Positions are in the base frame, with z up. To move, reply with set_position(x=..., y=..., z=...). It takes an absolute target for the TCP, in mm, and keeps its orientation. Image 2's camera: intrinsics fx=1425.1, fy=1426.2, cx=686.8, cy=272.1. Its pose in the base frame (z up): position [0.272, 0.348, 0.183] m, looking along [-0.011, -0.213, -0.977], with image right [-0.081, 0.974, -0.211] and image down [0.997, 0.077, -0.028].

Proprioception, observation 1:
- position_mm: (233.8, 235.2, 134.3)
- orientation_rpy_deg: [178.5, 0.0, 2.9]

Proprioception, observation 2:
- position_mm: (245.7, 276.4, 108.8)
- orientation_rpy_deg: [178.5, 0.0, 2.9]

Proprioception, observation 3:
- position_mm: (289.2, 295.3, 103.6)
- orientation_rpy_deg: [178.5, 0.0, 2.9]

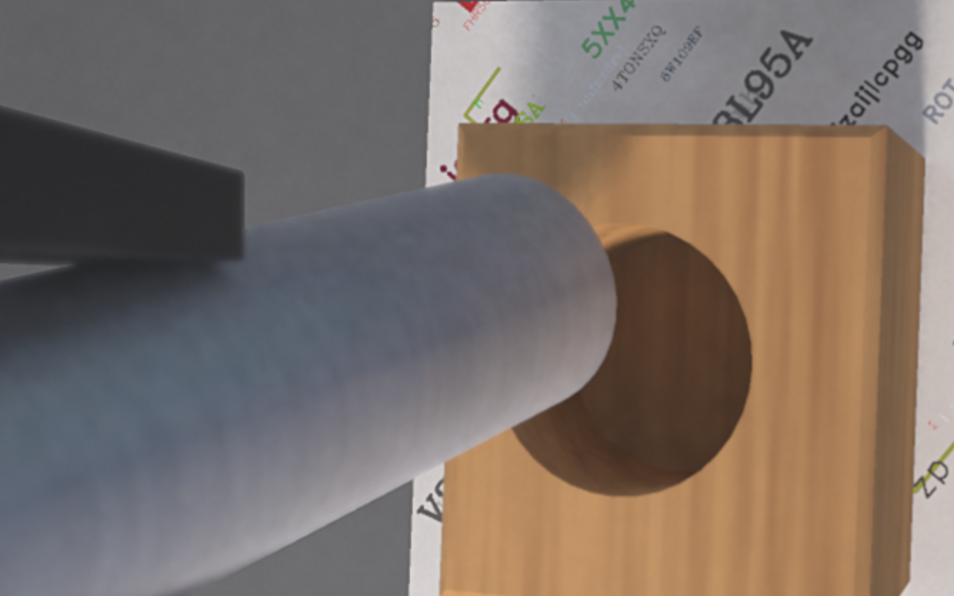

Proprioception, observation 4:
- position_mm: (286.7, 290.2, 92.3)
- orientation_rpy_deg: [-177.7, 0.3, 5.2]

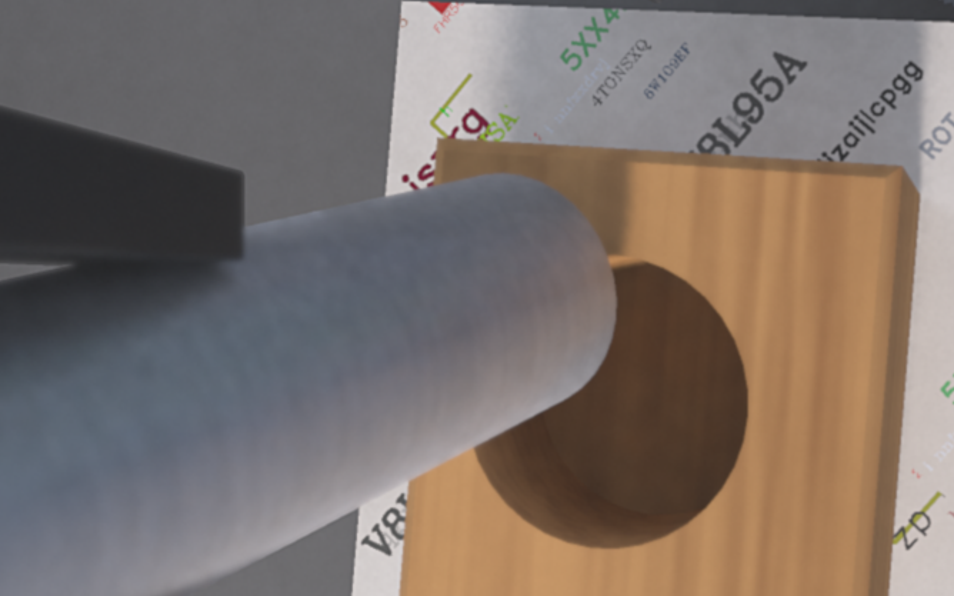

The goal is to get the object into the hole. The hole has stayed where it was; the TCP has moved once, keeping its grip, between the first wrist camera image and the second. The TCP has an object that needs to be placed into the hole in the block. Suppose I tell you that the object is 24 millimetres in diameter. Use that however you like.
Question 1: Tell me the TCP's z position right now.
92.3 mm

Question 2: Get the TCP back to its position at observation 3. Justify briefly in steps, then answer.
Now at (286.7, 290.2, 92.3)
Move by (2.5, 5.1, 11.3)
x: 286.7 + 2.5 = 289.2
y: 290.2 + 5.1 = 295.3
z: 92.3 + 11.3 = 103.6
Answer: set_position(x=289.2, y=295.3, z=103.6)

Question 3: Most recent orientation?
[-177.7, 0.3, 5.2]
